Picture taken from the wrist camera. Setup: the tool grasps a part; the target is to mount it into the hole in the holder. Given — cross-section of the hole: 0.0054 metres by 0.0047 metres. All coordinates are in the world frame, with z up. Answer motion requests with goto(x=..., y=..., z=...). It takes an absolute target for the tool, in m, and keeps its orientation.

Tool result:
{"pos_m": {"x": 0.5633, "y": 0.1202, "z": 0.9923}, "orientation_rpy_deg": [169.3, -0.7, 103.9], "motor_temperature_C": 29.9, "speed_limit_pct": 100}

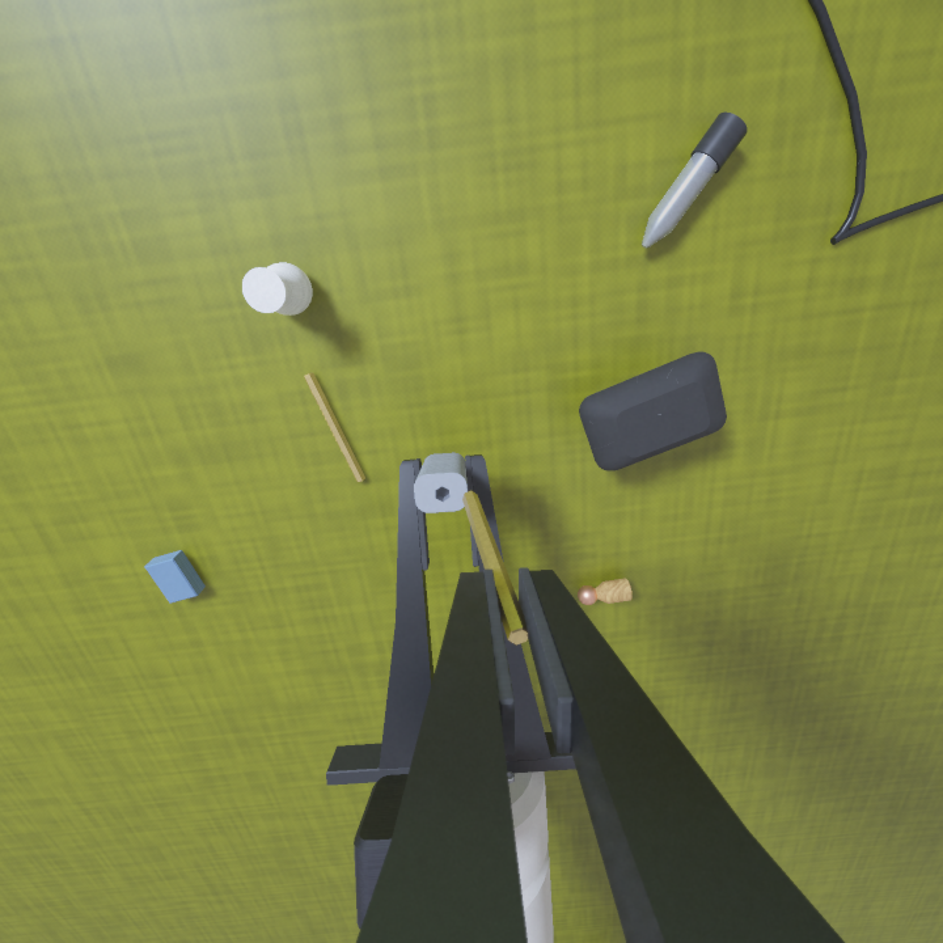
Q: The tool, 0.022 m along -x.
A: goto(x=0.5413, y=0.1202, z=0.9923)
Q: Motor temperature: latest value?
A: 29.9 C
